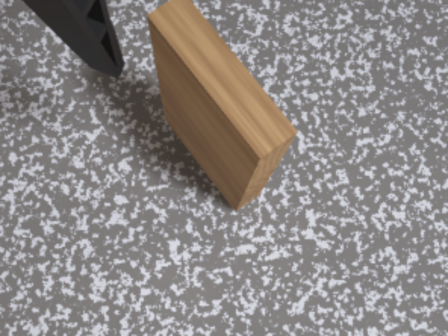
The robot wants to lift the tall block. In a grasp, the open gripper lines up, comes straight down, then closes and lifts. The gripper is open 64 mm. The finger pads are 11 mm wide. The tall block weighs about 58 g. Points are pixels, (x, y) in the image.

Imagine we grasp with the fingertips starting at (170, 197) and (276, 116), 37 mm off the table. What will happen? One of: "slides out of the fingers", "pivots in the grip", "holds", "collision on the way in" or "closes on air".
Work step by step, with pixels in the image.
Way in: clear.
The fingers overlap it by 53 mm from their tips.
Width at the pads: 16 mm
Once gripped, the pads press on it head-on.
Weight: about 58 g
Center of mass: (214, 123), 13 mm horizontally from the middle of where it's gripped
The pads can hold that.
Answer: holds
